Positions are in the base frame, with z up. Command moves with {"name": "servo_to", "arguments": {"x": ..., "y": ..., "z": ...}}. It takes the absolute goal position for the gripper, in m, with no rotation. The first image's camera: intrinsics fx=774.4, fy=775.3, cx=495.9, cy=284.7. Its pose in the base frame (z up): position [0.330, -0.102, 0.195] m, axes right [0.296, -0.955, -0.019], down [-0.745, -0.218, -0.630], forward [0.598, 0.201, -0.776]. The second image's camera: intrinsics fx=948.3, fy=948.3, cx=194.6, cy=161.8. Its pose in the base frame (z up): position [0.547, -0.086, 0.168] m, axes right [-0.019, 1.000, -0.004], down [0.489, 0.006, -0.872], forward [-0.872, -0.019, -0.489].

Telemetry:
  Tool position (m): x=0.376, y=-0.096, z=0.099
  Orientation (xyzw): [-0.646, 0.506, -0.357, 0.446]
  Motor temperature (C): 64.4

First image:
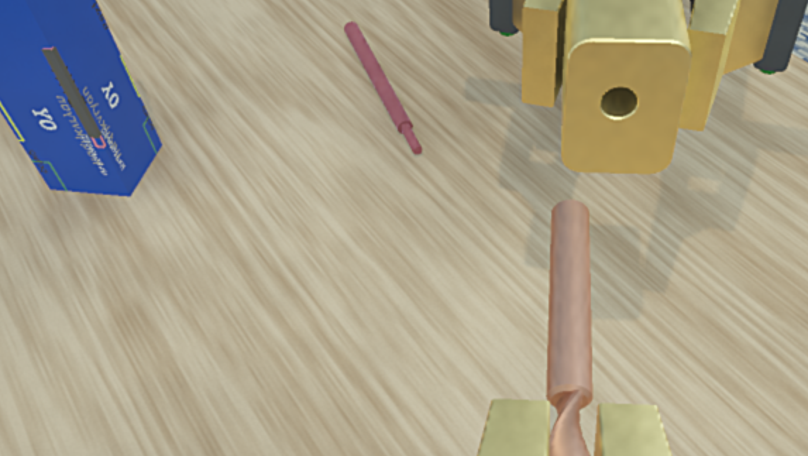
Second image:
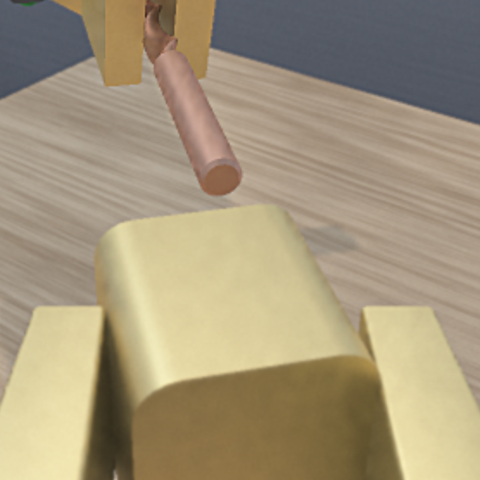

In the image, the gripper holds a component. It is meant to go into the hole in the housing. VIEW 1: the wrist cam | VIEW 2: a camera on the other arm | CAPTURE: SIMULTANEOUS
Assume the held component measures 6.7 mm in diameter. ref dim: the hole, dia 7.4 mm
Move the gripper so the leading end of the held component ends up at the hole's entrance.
{"name": "servo_to", "arguments": {"x": 0.407, "y": -0.098, "z": 0.100}}
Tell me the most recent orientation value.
[-0.646, 0.506, -0.357, 0.446]
